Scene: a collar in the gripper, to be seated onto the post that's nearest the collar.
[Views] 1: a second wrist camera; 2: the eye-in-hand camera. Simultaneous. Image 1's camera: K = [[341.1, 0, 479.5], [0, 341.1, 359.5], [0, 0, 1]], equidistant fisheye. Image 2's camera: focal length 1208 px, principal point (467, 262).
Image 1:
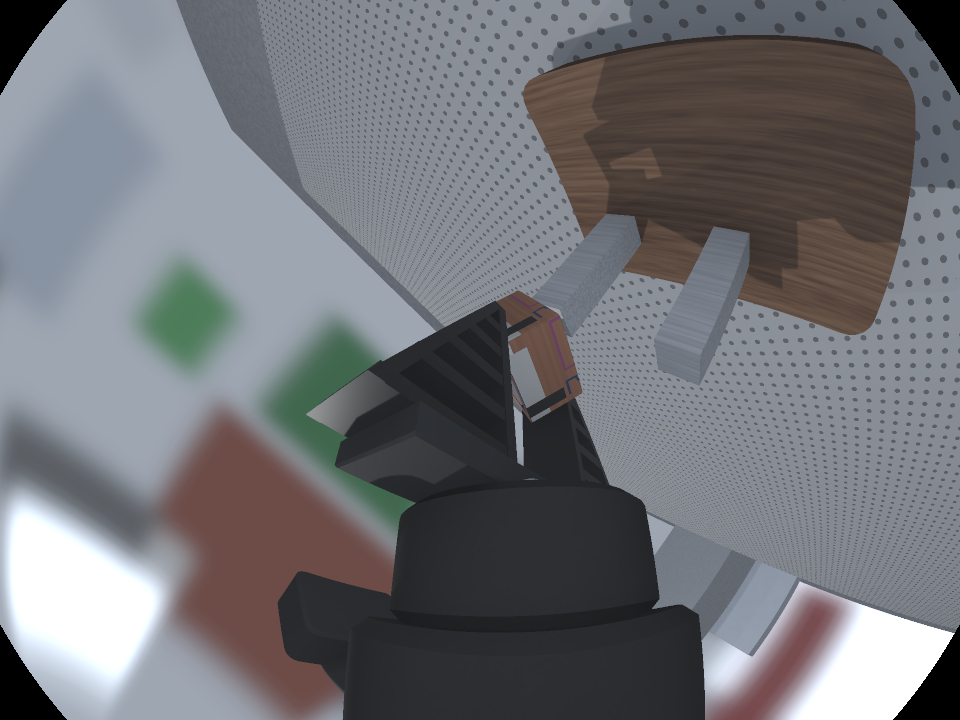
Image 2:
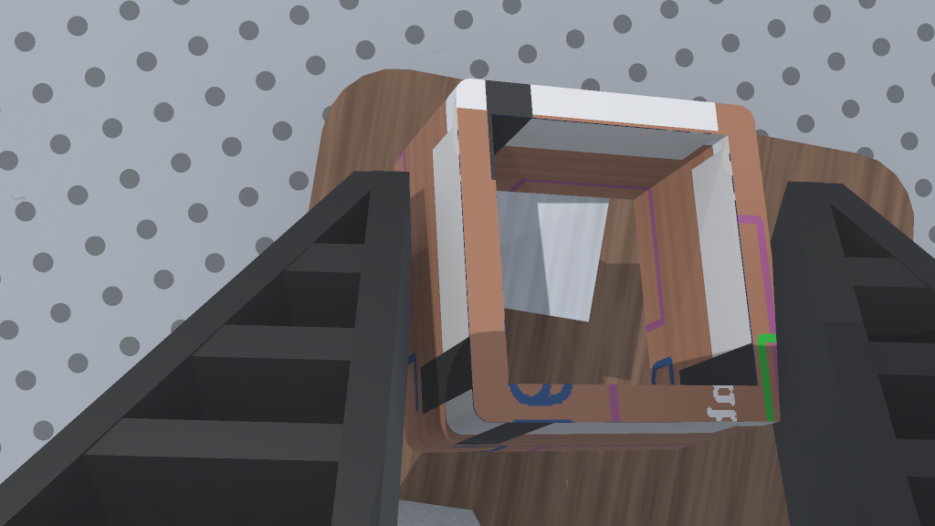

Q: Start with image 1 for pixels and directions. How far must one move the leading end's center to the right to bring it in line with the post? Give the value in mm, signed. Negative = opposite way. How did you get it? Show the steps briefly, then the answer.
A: Leading end at (550, 339), post at (550, 319)
Gap along the axis ≈ 7.6 mm
Pushed straight on, it lands at (562, 323)
Its miss has a component of 12.2 px to the right
Scale that way ≈ 2.91 px/mm
Offset = 12.2 / 2.91 = 4.2 mm
So: -4.2
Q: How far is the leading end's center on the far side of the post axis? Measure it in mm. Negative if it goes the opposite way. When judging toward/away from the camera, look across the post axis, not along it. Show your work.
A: Leading end at (550, 339), post at (550, 319)
Gap along the axis ≈ 7.6 mm
Pushed straight on, it lands at (562, 323)
Its miss has a component of 4.6 px nearer to the camera
Scale that way ≈ 1.26 px/mm
Offset = 4.6 / 1.26 = 3.7 mm
So: -3.7
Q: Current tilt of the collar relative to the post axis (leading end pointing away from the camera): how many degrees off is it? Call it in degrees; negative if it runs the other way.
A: -6
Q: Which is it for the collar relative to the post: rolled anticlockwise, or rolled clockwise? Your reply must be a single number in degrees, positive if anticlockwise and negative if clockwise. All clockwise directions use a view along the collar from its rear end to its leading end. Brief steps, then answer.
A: Across its leading end, its midline runs from (536, 299) to (561, 374)
Matched to the post, that would run from (539, 302) to (558, 370)
So it's rolled about 9° anticlockwise
So: 9
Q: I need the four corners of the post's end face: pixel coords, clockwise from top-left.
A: (529, 301), (559, 309), (571, 337), (543, 327)
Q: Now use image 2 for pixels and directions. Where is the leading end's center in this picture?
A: (540, 303)
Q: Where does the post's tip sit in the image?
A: (537, 248)
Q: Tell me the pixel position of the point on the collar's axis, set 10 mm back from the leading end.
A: (582, 277)
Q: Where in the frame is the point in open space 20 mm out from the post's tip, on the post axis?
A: (576, 251)
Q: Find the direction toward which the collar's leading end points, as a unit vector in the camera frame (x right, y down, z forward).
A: [-0.34, 0.27, 0.90]
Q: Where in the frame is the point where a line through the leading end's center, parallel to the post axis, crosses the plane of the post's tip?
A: (527, 299)
